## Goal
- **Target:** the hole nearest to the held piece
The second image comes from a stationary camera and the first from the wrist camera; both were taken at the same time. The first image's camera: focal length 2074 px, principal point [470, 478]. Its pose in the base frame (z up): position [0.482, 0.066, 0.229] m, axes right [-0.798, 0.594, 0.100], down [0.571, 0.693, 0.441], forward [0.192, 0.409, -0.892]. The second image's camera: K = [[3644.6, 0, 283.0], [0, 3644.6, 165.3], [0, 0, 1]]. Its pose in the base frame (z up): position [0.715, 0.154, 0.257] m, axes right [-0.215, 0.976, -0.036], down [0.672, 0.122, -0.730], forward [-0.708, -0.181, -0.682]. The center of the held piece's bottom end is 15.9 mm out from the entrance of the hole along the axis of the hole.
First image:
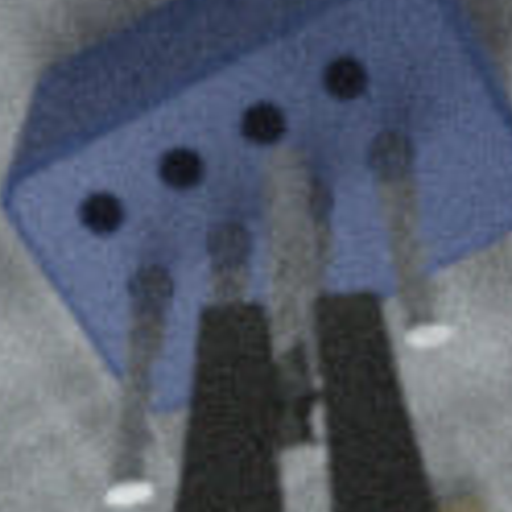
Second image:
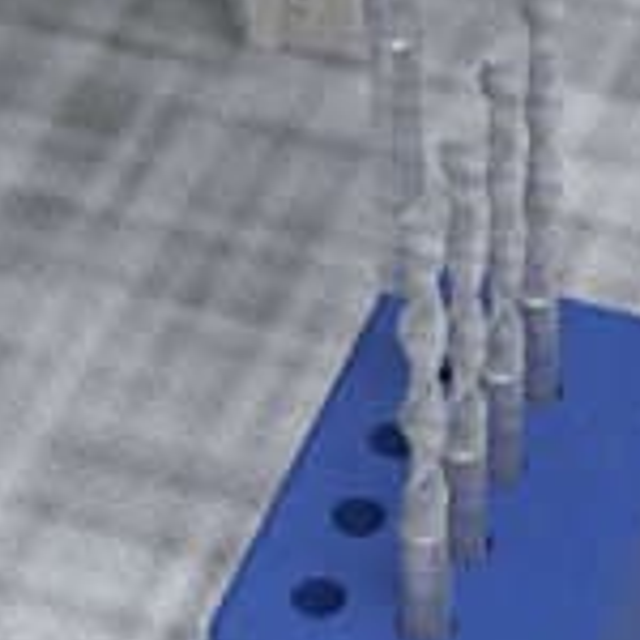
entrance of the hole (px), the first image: [263, 124]
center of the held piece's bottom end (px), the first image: [285, 164]
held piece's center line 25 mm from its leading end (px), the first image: [291, 263]
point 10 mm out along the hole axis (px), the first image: [264, 156]
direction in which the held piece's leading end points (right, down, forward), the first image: [-0.10, -0.44, 0.89]
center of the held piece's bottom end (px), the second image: [402, 283]
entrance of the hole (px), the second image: [397, 437]
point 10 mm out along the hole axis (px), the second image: [395, 352]
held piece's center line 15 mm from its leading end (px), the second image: [399, 144]
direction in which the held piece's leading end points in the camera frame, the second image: [0.04, 0.73, 0.68]
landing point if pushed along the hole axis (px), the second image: [404, 419]
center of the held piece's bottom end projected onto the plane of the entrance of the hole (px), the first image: [282, 113]
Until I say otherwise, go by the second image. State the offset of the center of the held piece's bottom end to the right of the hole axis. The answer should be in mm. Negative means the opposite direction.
0.7
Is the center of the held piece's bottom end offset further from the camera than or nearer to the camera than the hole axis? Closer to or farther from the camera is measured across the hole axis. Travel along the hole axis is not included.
further
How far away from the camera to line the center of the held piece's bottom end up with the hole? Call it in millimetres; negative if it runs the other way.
-2.0
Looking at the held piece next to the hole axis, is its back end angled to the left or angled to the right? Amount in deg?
0 degrees
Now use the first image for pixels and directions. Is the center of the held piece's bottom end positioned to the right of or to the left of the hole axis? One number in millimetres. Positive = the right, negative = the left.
1.8
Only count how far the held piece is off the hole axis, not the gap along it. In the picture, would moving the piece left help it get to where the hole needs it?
Yes
